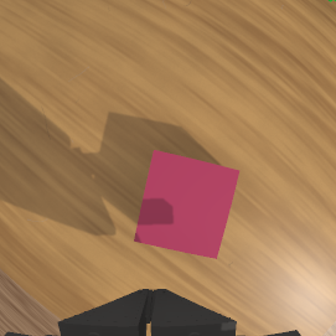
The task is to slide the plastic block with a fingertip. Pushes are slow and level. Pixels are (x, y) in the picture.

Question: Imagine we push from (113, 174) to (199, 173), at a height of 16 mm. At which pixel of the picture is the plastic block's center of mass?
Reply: (184, 201)

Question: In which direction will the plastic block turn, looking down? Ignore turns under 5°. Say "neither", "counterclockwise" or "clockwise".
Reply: clockwise
